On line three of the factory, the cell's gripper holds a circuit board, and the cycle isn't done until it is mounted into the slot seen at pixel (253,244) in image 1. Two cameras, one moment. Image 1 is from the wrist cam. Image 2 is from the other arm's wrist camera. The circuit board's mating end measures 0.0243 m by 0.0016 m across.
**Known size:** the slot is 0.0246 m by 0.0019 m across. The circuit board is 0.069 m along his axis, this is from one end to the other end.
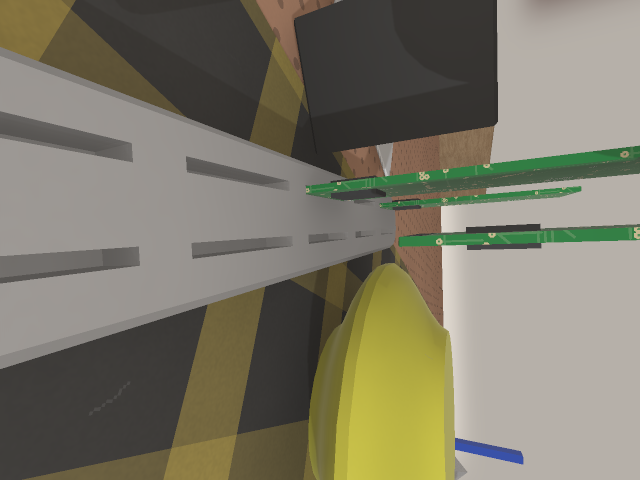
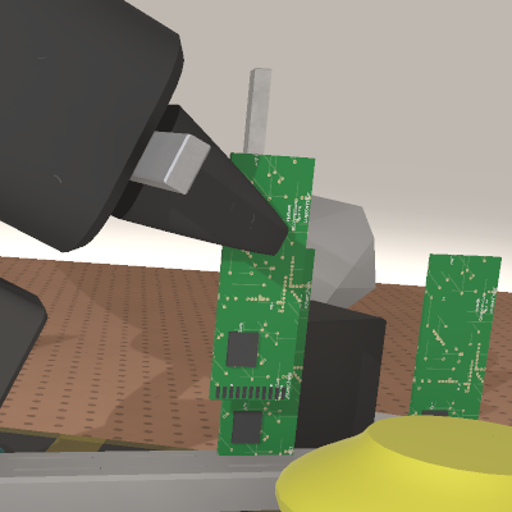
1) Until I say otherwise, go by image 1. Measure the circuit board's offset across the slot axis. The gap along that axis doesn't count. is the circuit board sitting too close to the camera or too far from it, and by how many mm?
too far from the camera, 23.3 mm

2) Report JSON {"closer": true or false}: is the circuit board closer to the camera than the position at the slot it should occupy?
{"closer": false}
